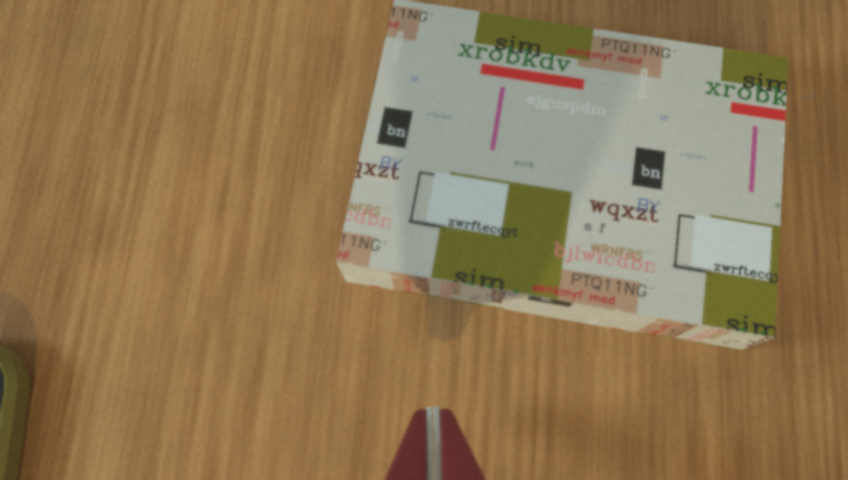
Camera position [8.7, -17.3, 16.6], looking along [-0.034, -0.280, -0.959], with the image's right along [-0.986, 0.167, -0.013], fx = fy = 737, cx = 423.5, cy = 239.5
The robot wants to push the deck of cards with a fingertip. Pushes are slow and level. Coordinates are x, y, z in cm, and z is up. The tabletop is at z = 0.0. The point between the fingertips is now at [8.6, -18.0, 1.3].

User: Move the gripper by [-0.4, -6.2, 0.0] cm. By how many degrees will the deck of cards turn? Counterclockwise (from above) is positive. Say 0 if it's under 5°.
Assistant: -31

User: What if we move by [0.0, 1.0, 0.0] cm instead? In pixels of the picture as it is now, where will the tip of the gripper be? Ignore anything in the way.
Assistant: [442, 473]

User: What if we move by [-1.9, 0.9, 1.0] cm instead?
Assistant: [541, 446]

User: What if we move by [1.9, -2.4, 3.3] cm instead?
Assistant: [293, 286]

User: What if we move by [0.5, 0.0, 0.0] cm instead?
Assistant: [406, 424]

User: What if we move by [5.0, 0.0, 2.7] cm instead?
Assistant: [127, 465]

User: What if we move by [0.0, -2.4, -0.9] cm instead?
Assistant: [414, 310]
